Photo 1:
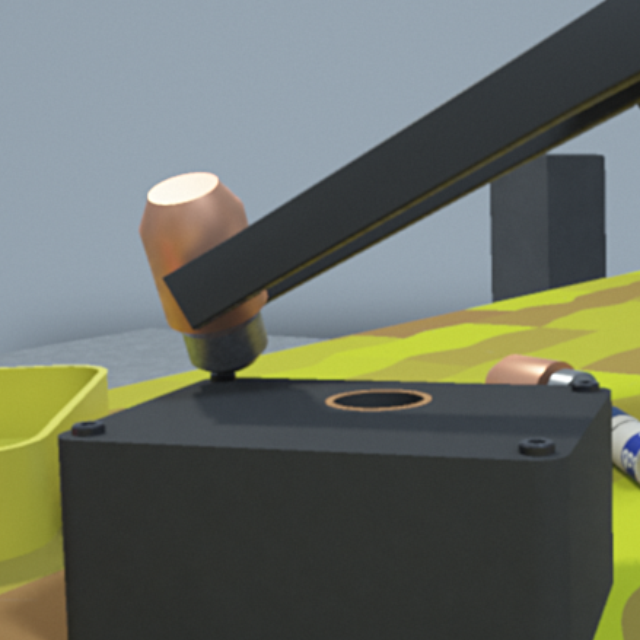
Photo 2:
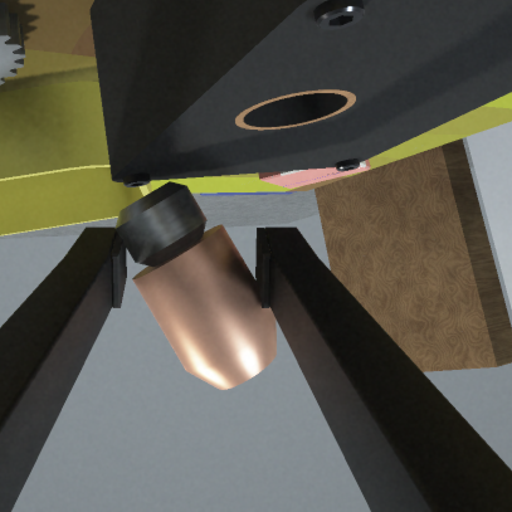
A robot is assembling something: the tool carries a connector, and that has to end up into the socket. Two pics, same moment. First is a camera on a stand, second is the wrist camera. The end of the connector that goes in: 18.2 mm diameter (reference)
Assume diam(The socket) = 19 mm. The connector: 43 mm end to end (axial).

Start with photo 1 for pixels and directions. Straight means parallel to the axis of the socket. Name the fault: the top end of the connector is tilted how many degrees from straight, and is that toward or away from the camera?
22 degrees toward the camera
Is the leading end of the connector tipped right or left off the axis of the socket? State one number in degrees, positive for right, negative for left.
+11
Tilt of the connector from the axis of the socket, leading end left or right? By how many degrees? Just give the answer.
right, 11 degrees
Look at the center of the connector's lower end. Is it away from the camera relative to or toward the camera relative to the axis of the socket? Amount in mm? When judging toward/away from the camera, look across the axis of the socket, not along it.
away, 30.5 mm
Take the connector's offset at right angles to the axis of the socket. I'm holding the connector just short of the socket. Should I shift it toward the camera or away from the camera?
I should shift it toward the camera.
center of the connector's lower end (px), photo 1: [232, 359]
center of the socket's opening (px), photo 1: [378, 399]
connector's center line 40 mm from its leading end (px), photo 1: [187, 202]
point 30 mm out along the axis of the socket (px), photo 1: [374, 255]
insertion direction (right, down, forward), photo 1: [0.02, 1.00, 0.08]
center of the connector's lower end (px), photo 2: [144, 196]
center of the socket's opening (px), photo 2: [295, 110]
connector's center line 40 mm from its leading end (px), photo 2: [239, 355]
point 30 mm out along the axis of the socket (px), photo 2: [328, 278]
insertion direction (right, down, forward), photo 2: [-0.15, -0.95, 0.26]
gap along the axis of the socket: 5.1 mm
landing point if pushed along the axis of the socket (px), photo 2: [141, 173]
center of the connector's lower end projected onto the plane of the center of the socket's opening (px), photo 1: [232, 381]
